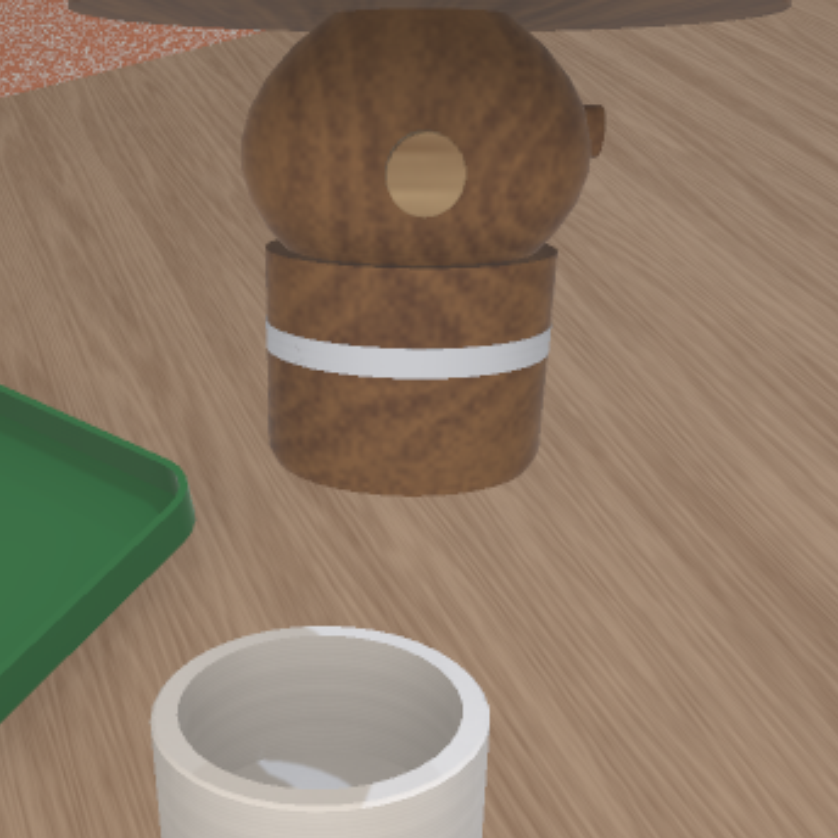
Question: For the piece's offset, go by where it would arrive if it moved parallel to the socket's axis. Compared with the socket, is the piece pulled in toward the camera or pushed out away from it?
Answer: Pushed out

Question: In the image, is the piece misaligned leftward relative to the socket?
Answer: No

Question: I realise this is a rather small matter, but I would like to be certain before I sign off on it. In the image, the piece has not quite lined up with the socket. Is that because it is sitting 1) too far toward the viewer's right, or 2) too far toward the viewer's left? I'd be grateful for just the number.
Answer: 1
